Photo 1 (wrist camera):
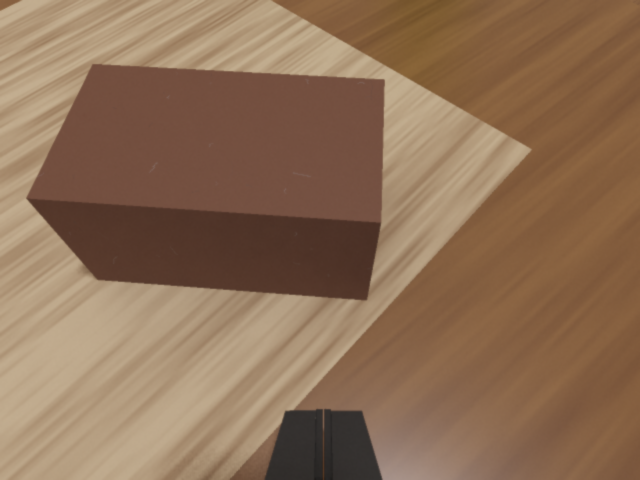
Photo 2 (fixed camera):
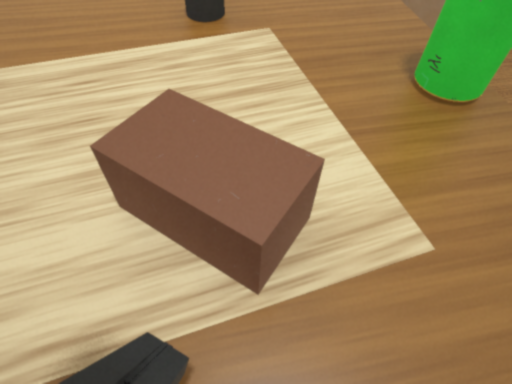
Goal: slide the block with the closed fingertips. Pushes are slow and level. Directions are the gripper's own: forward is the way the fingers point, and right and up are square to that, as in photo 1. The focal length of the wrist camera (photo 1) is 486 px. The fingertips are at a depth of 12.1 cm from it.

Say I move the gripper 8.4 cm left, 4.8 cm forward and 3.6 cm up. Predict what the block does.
It slides, and turns clockwise by about 10° (seen from above).

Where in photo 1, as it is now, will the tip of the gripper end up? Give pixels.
(57, 219)

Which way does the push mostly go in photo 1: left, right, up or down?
left

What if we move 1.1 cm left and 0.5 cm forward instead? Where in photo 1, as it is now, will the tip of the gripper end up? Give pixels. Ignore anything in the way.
(279, 405)
